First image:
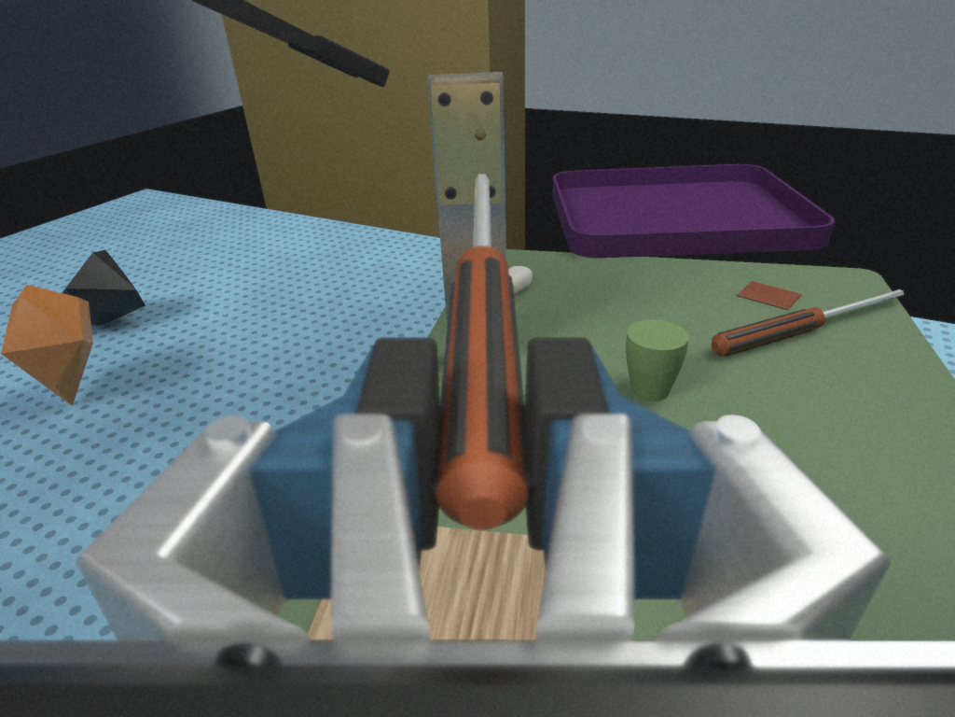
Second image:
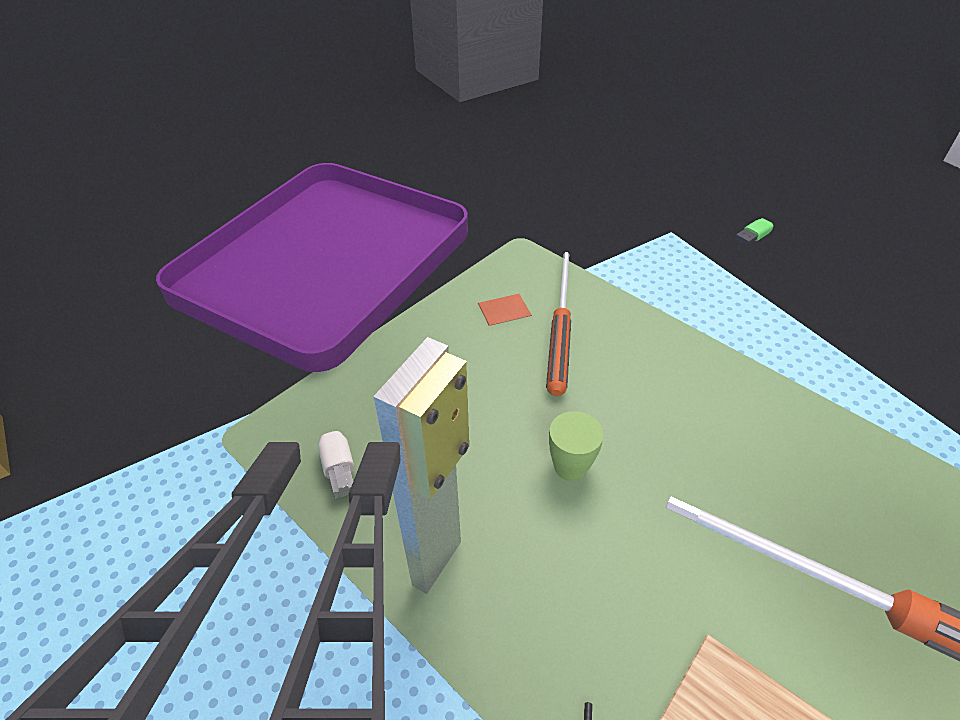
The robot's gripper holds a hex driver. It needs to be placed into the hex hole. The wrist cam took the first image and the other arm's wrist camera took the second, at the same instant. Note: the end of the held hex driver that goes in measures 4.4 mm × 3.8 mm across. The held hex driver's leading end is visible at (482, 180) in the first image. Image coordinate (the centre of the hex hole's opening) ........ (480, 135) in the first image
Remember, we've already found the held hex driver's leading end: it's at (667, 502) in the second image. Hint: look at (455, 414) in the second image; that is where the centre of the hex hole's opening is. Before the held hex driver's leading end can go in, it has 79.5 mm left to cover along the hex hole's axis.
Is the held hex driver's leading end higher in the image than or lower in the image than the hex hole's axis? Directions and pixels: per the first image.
higher
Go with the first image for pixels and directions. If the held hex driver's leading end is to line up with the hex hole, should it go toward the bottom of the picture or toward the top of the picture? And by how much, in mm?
4.5 mm down
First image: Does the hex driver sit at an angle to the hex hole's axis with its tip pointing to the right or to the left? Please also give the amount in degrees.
0.0 degrees
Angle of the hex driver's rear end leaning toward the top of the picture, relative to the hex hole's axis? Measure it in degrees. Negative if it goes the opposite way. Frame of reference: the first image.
0.0
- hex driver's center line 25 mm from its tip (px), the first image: (482, 206)
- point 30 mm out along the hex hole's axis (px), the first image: (480, 153)
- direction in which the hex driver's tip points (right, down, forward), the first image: [0.00, -0.54, 0.84]
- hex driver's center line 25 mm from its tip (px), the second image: (746, 538)
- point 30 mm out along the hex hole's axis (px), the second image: (527, 448)
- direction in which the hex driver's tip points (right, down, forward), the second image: [-0.86, -0.36, 0.35]
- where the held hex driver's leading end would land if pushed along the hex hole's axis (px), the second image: (456, 405)
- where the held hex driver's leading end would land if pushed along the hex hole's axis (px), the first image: (482, 124)
